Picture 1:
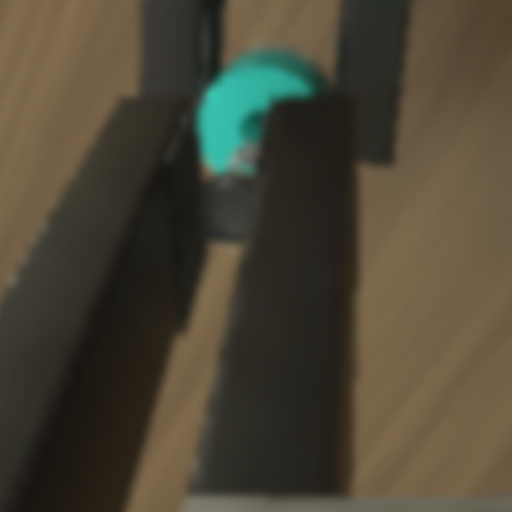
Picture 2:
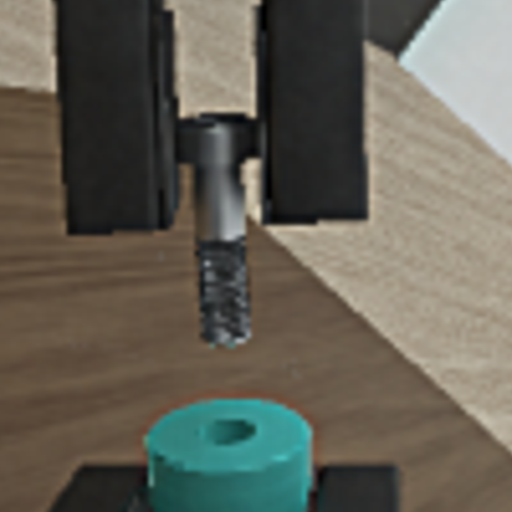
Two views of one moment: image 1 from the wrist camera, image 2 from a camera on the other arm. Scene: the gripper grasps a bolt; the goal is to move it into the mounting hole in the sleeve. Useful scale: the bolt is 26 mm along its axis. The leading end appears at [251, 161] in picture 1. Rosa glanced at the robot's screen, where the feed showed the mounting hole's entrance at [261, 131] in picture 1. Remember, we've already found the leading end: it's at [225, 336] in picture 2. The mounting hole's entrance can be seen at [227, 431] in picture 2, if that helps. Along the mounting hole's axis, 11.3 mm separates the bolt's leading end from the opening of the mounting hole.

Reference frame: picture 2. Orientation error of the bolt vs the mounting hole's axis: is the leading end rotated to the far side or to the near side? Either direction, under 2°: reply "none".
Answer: none
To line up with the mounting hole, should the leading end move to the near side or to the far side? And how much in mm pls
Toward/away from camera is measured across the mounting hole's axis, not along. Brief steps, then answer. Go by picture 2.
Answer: Picture 2: leading end at [225, 336], mounting hole at [227, 431]
Picture 1: leading end at [251, 161], mounting hole at [261, 131]
Let g be the gap along the axis, d the offset away from picture 2's camera, and s the offset to the right in picture 2
s ≈ 0.5 mm
In picture 2 it looks 10.9 mm out along the axis: 0.9 g + 0.43 d = 10.9
In picture 1 it looks 4.5 mm out along the axis: 0.25 g + 0.88 d + 0.4 s = 4.5
Solving: g = 11.3 mm, d = 1.7 mm
So: near side, 1.7 mm
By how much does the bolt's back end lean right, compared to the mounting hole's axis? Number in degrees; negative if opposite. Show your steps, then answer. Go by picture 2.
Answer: Leading end at [225, 336]
20 mm back along its center line: [217, 168]
If it were straight, that would be at [217, 168]
The difference has a component of 0.0 px right
At about 9.11 px/mm, that's 0.0 / 9.11 = 0.0 mm
Its back end leans asin(0.0 / 20) = 0° that way
So: 0
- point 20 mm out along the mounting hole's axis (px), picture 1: [248, 166]
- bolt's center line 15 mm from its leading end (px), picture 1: [240, 191]
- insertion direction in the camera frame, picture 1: [-0.03, -0.23, 0.97]
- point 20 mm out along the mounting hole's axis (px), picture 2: [217, 270]
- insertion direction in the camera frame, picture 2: [0.00, 0.88, 0.48]
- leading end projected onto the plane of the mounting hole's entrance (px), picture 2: [231, 425]
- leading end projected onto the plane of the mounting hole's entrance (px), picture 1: [259, 141]
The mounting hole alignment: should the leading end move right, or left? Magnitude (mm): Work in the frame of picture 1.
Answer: right, 0.4 mm
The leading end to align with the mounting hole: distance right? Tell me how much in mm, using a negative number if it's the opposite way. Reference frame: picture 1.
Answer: 0.4
